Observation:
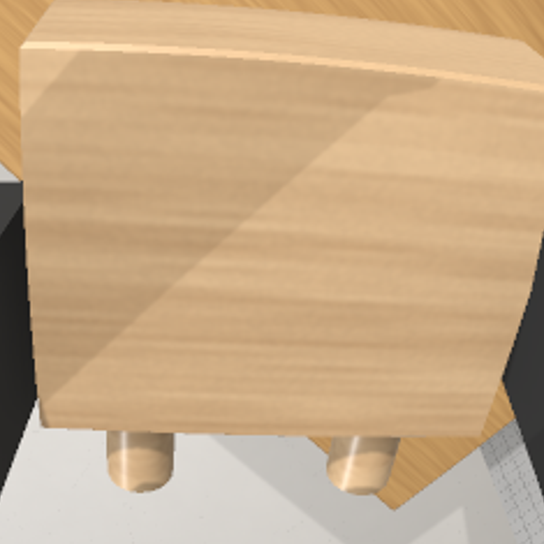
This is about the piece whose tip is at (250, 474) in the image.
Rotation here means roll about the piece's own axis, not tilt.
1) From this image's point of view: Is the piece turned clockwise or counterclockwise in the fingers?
Counterclockwise
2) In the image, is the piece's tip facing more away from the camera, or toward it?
Away
